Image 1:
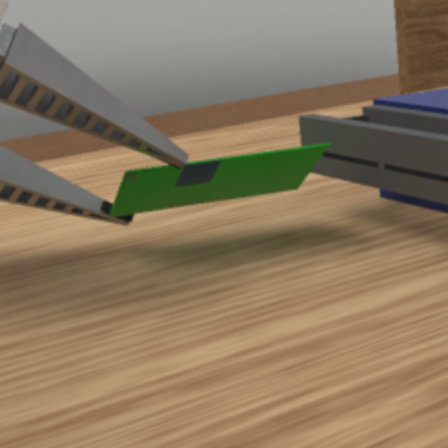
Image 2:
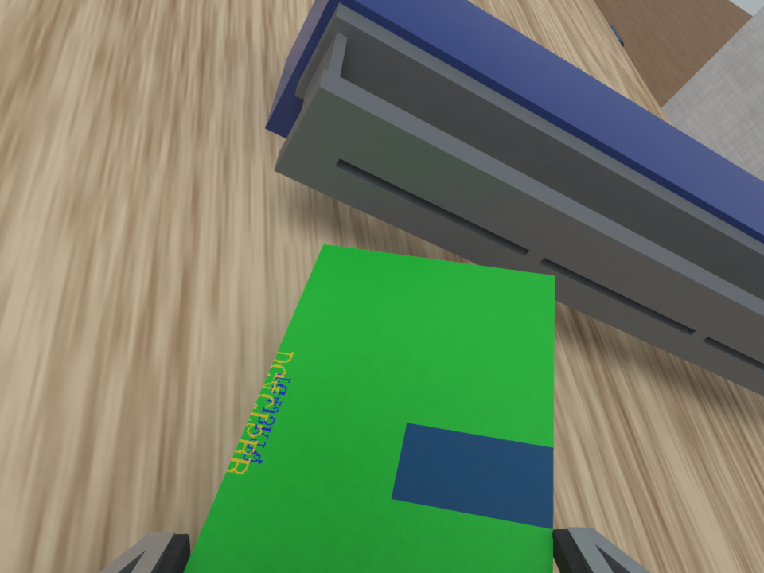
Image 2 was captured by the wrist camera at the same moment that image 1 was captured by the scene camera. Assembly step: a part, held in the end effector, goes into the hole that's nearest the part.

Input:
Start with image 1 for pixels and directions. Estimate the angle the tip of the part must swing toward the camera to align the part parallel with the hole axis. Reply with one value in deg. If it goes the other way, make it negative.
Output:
-9

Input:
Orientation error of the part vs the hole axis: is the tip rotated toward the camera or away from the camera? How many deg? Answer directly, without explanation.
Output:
toward, 9°

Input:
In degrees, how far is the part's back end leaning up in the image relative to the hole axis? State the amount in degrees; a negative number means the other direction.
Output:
1

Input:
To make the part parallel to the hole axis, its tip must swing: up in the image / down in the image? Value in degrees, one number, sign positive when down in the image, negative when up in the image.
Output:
-1

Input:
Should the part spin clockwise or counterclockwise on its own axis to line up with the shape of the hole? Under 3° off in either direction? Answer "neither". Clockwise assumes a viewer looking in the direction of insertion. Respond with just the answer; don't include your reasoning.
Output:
clockwise

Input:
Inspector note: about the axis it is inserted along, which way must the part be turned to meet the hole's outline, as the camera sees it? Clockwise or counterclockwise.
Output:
clockwise
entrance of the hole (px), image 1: x=345, y=158
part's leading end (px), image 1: x=313, y=167
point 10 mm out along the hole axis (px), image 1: x=325, y=161
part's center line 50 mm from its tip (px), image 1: x=201, y=183
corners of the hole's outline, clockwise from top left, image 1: x=313, y=149, x=378, y=162, x=378, y=168, x=314, y=154
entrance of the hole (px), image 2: x=437, y=210
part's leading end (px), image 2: x=436, y=260
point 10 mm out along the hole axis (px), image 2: x=437, y=237
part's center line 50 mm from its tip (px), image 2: x=397, y=438
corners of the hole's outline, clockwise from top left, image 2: x=339, y=158, x=529, y=250, x=524, y=256, x=335, y=165
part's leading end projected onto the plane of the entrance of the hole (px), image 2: x=435, y=214
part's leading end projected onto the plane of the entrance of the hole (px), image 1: x=345, y=161

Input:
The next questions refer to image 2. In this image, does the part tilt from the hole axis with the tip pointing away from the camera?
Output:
yes

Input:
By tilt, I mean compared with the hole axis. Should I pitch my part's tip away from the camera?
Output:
No.
